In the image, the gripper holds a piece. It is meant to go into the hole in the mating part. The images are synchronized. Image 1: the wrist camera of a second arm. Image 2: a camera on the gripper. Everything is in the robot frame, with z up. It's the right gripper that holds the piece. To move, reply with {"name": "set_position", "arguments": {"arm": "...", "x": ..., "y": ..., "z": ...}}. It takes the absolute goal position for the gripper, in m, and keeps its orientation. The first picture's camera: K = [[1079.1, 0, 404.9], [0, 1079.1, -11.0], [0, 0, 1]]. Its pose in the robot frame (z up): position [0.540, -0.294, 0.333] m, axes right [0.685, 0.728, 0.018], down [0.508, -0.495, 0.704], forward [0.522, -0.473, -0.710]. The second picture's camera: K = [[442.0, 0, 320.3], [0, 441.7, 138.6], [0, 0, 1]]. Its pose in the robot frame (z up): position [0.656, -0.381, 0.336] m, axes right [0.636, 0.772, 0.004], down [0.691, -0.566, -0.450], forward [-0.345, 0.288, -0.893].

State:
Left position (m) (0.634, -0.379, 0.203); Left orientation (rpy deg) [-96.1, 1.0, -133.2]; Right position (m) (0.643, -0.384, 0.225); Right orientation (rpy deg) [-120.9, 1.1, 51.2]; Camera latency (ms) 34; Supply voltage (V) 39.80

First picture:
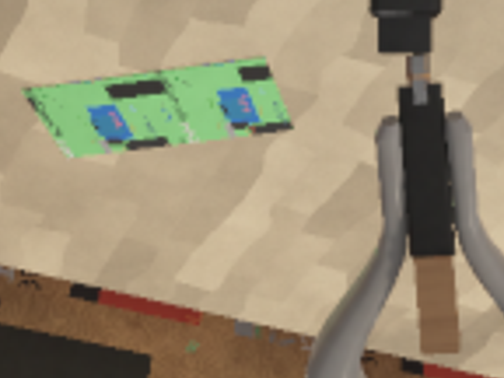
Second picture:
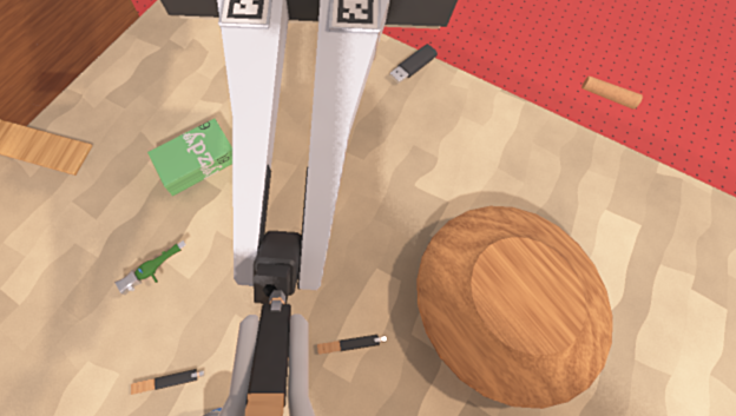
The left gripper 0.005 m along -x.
{"name": "set_position", "arguments": {"arm": "left", "x": 0.629, "y": -0.379, "z": 0.203}}
